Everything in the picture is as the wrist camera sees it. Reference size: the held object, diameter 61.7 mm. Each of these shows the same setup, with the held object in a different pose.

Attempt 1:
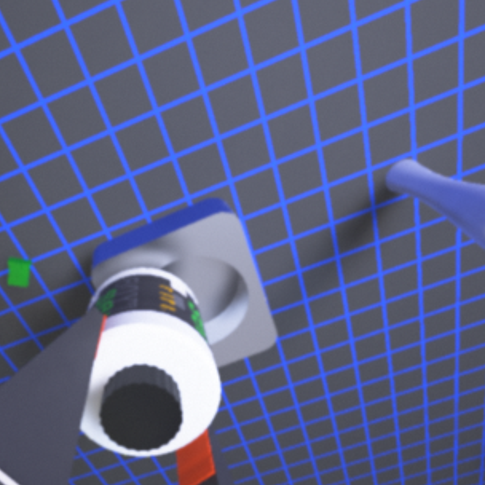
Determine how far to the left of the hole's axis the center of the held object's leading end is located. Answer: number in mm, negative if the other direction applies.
29
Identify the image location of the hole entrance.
[193, 305]
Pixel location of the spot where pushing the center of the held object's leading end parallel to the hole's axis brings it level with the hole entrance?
[142, 312]
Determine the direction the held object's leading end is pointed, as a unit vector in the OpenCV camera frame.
[0.02, -0.31, 0.95]

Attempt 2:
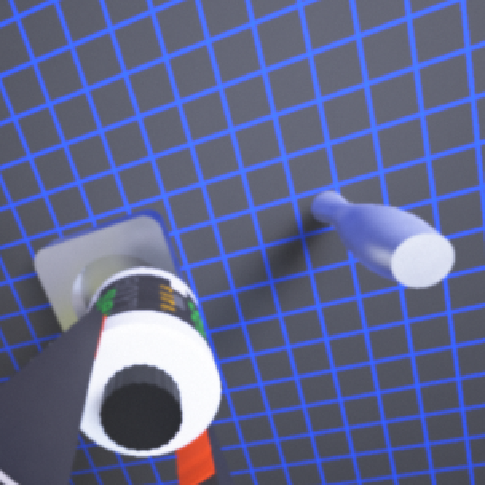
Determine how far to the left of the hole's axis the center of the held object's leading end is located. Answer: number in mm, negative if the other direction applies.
-16
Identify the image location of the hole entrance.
[121, 303]
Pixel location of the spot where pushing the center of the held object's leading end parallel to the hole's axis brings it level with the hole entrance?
[149, 299]
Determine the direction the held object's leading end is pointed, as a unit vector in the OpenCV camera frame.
[0.02, -0.31, 0.95]

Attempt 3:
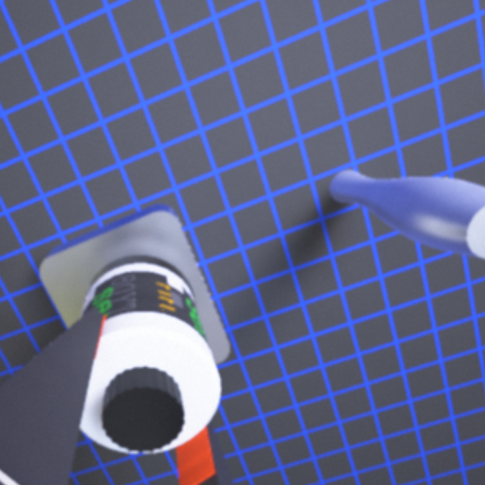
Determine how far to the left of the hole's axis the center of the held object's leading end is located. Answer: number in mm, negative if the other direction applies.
0
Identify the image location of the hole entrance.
[139, 307]
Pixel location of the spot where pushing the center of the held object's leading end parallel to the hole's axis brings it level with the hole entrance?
[139, 306]
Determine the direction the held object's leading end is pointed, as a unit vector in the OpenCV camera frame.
[-0.03, -0.36, 0.93]

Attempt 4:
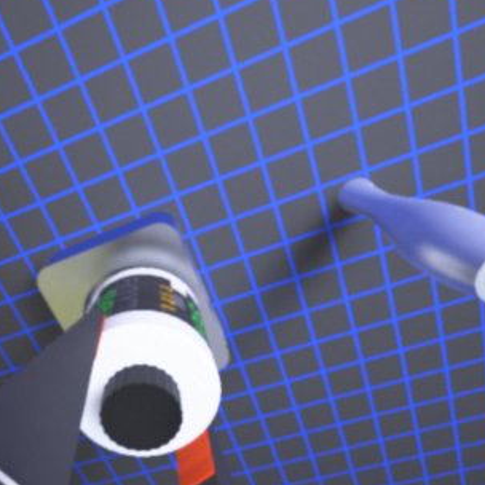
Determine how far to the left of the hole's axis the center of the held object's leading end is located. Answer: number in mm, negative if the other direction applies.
-3
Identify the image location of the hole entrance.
[138, 317]
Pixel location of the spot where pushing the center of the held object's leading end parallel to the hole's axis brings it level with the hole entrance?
[144, 312]
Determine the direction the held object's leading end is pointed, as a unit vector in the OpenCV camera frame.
[0.02, -0.31, 0.95]

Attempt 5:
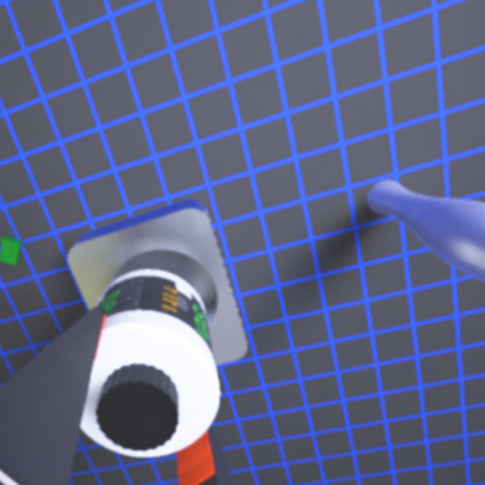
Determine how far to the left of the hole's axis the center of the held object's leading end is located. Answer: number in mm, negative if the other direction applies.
6
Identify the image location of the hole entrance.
[162, 300]
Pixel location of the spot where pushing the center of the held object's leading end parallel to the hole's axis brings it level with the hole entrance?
[152, 306]
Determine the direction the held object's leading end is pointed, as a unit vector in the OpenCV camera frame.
[0.08, -0.29, 0.95]

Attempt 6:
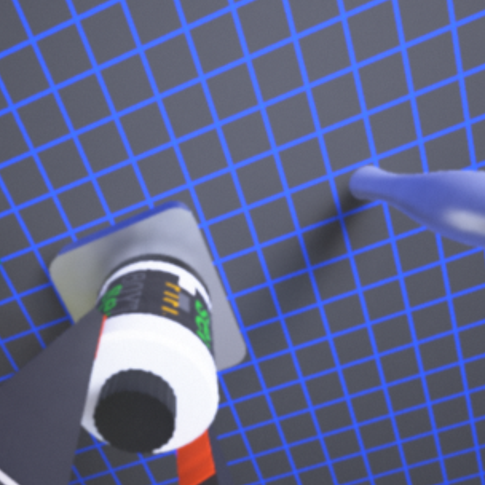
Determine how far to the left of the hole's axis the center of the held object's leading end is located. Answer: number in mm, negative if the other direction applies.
0
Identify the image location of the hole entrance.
[153, 308]
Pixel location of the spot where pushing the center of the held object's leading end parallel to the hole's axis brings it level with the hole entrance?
[153, 308]
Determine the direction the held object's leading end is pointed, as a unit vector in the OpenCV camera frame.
[0.12, -0.39, 0.91]
